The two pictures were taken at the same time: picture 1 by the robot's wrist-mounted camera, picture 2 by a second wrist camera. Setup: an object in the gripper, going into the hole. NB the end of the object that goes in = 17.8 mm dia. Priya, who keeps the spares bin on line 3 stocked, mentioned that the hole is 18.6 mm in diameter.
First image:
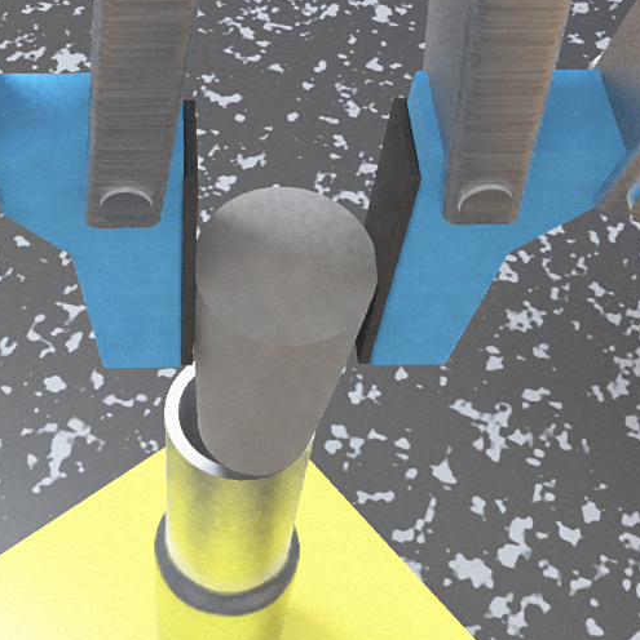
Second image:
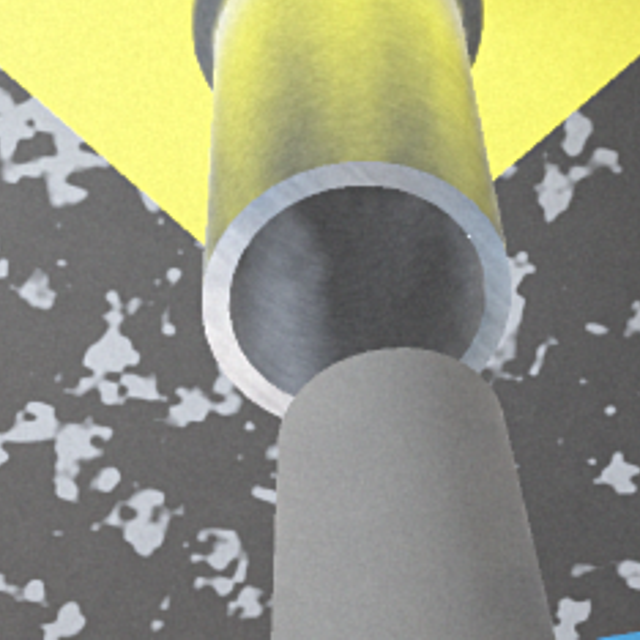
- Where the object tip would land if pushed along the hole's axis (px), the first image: (251,449)
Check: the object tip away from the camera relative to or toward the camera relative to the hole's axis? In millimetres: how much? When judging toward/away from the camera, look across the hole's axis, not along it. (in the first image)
6.1 mm toward
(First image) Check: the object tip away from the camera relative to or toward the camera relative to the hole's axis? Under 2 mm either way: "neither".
Toward
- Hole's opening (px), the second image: (358,299)
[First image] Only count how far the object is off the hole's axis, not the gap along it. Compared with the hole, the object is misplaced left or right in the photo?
Right
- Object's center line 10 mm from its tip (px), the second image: (402,540)
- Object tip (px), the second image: (392,437)
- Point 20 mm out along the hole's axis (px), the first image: (249,335)
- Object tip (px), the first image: (255,420)
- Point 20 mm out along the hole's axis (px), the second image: (370,462)
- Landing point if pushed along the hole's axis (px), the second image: (386,370)
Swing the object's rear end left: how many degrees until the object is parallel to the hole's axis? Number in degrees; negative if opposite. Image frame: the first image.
+1
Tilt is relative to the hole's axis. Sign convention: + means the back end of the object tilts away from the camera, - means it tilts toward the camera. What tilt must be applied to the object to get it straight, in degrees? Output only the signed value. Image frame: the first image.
+7
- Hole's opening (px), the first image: (241,412)
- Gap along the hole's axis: 8.4 mm
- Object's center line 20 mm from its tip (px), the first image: (267,357)
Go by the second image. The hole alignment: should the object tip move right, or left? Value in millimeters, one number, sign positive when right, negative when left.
-1.6
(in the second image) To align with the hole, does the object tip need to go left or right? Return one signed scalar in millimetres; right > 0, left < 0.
-1.6
